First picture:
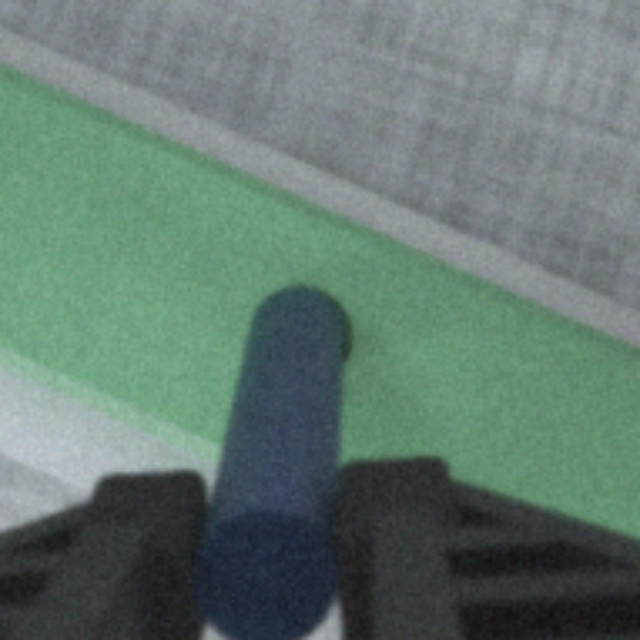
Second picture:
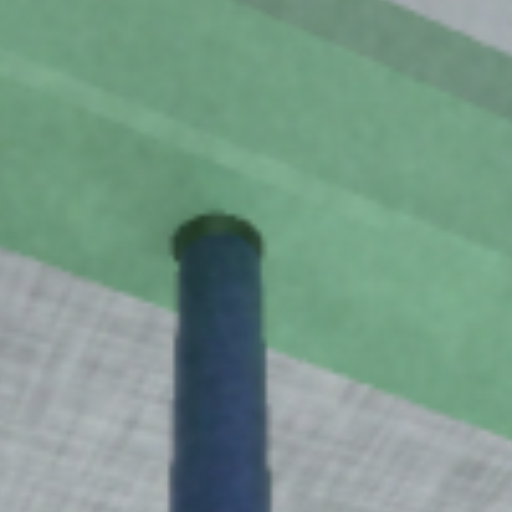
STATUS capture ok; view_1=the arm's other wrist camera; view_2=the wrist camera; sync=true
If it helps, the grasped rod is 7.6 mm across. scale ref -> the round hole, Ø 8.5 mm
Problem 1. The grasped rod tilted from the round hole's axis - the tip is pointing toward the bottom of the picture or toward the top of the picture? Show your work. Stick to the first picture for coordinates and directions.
Tip at (296, 333)
50 mm back along its center line: (275, 500)
If it were straight, that would be at (282, 200)
The difference has a component of 292.5 px toward the bottom of the picture
At about 16.93 px/mm, that's 292.5 / 16.93 = 17.3 mm
Its rear end leans asin(17.3 / 50) = 20° that way, so its tip points toward the top of the picture
=> Up
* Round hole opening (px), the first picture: (300, 337)
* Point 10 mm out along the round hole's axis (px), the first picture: (298, 316)
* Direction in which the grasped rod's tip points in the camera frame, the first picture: [-0.04, -0.09, 1.00]
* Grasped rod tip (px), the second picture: (219, 272)
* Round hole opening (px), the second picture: (217, 247)
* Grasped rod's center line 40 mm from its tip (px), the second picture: (219, 496)
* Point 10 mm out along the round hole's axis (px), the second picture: (214, 327)
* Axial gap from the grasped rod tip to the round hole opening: 3.4 mm
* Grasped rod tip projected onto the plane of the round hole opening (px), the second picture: (220, 245)
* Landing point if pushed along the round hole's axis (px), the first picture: (297, 340)
